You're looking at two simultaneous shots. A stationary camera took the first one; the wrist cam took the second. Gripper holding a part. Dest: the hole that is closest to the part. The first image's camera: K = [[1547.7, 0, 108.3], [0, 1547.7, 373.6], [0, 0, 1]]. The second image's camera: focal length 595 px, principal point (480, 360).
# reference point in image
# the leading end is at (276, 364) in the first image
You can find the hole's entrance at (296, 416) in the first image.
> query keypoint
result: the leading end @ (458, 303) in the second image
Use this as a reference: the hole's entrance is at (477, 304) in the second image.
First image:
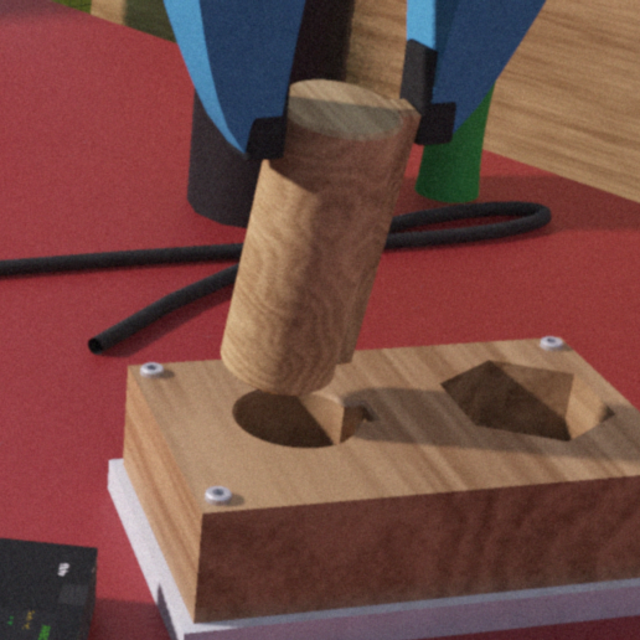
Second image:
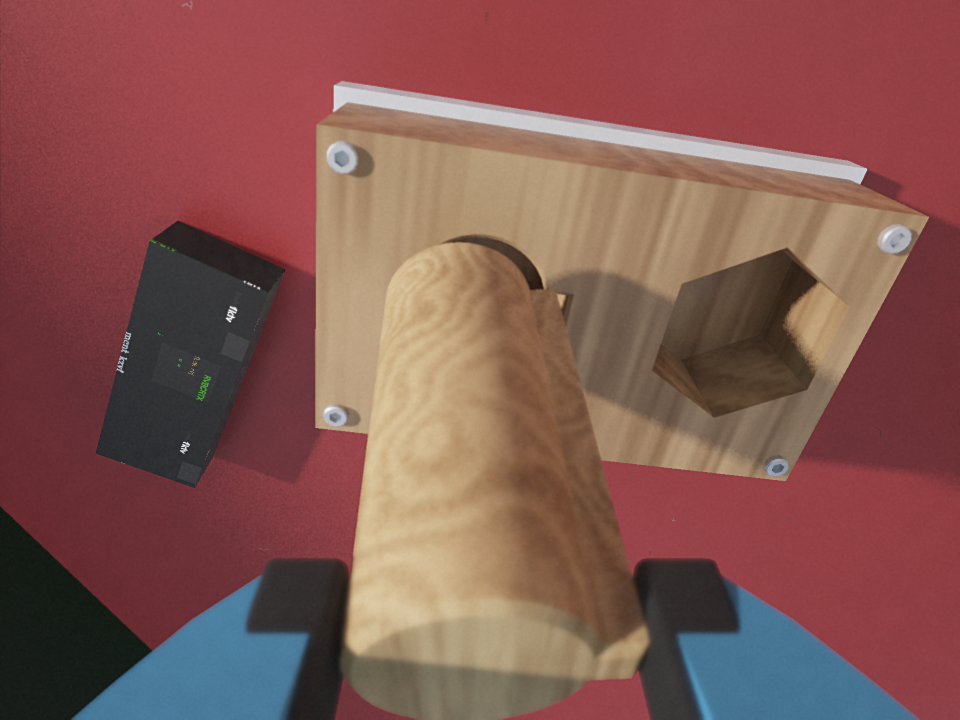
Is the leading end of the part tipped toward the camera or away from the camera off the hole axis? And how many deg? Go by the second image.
toward, 9 degrees
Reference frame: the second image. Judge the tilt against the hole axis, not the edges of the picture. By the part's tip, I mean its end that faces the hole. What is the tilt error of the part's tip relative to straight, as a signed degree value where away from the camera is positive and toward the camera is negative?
-9°
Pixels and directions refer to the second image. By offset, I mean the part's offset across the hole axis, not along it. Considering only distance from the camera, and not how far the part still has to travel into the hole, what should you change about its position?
Move it farther from the camera
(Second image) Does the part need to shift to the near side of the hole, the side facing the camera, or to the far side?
far
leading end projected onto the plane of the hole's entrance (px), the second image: (460, 279)
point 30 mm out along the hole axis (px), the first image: (307, 312)
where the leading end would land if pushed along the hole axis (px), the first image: (272, 407)
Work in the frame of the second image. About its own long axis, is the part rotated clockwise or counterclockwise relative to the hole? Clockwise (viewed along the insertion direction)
counterclockwise
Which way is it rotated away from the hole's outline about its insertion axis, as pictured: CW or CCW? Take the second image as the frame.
CCW
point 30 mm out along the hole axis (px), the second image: (477, 372)
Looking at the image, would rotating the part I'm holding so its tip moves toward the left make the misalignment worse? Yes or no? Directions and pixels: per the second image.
Yes
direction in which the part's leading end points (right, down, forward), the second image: [-0.05, -0.64, 0.77]
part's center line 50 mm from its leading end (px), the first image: (318, 196)
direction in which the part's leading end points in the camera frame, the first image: [-0.14, 0.81, 0.57]
